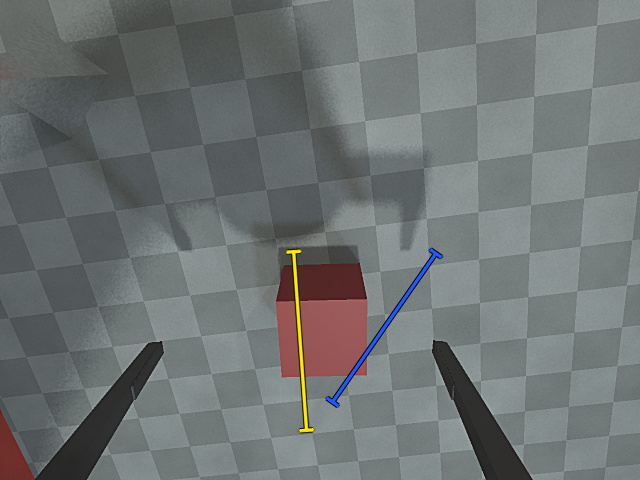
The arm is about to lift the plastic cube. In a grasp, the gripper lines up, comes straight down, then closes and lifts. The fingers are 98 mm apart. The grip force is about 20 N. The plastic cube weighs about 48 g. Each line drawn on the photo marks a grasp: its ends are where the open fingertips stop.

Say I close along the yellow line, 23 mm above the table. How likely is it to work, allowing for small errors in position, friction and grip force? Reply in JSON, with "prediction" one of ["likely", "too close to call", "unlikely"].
{"prediction": "likely"}

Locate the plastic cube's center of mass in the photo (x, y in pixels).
(322, 317)
